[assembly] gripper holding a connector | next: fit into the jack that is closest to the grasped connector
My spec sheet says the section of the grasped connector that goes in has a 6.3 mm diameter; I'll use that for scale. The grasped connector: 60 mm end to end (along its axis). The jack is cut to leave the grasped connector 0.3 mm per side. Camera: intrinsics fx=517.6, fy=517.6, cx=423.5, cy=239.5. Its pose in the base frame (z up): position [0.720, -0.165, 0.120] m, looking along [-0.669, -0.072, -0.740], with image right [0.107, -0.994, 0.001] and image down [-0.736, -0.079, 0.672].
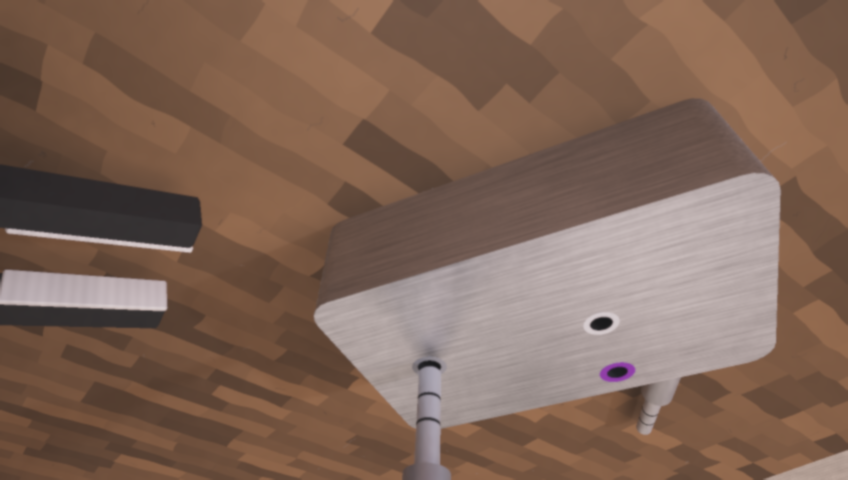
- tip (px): (430, 370)
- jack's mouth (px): (429, 366)
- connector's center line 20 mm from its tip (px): (427, 436)
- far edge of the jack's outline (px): (429, 373)
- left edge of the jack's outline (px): (417, 367)
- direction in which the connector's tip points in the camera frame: [0.04, -0.64, 0.76]
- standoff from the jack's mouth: 3 mm
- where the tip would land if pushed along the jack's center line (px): (429, 362)

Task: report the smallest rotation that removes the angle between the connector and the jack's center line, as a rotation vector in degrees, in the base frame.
[2, -2, 0]

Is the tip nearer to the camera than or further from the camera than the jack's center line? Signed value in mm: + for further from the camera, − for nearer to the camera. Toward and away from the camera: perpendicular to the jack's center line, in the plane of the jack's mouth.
-2

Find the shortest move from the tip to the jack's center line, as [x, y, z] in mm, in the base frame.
[-2.2, -0.1, 0.0]

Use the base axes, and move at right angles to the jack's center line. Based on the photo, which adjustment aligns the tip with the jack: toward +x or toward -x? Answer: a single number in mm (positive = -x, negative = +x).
2

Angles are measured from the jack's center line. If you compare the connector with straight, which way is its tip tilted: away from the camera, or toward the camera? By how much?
Away from the camera, 2 degrees

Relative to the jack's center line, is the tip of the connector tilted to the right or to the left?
right

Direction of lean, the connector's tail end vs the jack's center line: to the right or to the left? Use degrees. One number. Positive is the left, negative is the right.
2

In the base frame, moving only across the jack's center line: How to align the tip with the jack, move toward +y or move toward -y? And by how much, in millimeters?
0 mm
